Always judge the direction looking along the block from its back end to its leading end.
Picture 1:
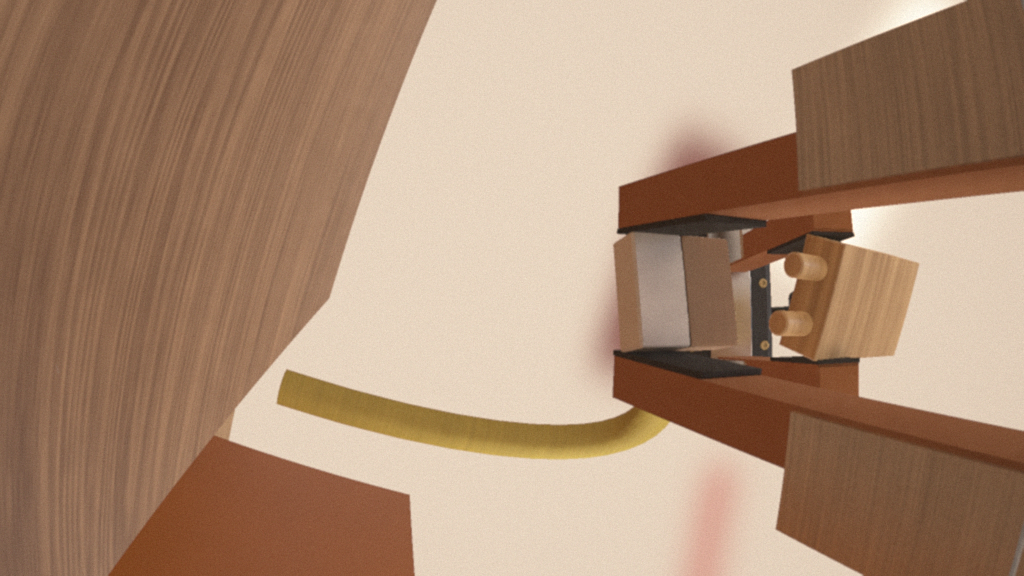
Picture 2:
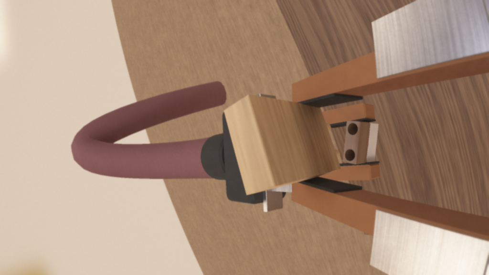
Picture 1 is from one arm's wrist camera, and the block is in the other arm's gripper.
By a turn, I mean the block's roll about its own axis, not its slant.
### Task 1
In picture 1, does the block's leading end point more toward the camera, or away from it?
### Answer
toward
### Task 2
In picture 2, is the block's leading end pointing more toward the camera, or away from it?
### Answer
away
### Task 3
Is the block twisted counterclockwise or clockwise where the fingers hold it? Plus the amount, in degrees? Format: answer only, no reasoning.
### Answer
counterclockwise, 20°
